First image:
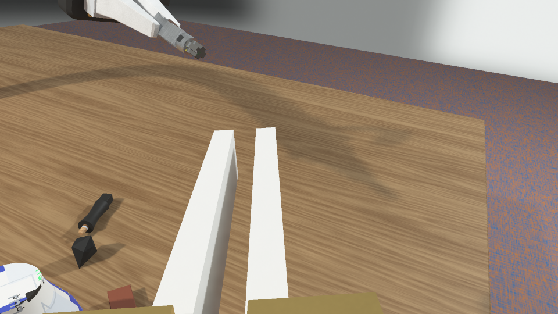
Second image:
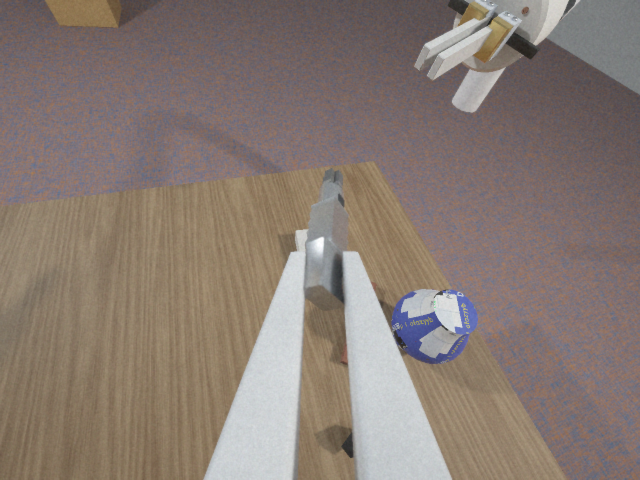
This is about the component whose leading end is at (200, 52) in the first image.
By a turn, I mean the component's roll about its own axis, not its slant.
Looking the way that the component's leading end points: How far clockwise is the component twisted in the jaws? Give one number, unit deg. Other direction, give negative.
-32

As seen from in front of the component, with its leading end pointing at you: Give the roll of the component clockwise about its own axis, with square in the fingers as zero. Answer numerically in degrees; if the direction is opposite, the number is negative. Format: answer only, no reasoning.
+32

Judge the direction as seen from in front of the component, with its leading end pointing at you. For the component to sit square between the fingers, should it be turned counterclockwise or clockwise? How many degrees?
32 degrees counterclockwise

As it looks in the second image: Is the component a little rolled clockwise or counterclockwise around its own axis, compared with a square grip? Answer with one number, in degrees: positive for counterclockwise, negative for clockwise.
+32
